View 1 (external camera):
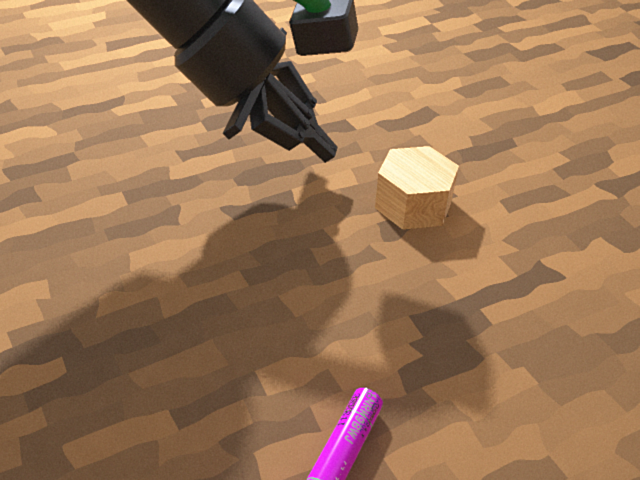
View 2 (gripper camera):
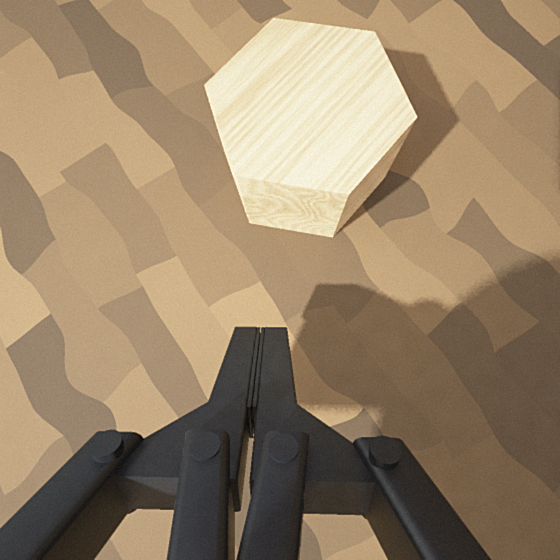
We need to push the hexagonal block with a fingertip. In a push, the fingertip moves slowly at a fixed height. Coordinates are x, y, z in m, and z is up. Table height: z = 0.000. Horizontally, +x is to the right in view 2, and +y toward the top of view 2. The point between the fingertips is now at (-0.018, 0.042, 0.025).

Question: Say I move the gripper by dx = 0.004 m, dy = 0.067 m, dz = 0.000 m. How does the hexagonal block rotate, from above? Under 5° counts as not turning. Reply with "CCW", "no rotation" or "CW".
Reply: CW

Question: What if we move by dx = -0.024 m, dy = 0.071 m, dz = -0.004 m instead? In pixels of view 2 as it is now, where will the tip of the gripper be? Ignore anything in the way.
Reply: (182, 99)

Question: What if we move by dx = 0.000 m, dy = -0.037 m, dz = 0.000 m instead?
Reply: (259, 513)

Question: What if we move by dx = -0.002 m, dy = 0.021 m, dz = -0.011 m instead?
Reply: (257, 269)
